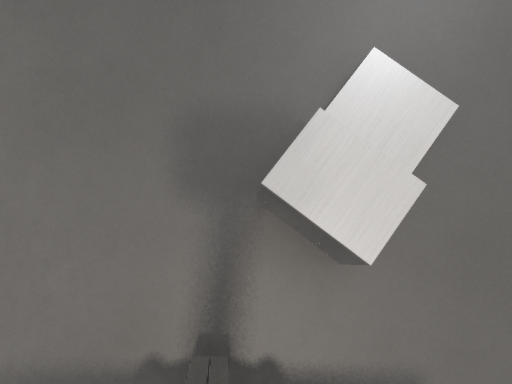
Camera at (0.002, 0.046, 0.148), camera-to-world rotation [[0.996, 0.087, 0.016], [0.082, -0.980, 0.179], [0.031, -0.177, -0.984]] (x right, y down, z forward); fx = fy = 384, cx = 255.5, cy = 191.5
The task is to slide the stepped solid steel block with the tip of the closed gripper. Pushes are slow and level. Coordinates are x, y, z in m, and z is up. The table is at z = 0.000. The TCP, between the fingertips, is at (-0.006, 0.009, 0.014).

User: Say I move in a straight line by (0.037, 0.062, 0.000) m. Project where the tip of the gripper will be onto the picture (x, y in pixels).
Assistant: (330, 194)

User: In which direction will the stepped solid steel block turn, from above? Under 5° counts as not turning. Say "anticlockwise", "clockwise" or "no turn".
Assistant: no turn

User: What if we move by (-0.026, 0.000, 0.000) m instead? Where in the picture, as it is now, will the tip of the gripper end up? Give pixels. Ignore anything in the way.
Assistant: (132, 364)

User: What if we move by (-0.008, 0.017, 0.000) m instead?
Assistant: (191, 316)
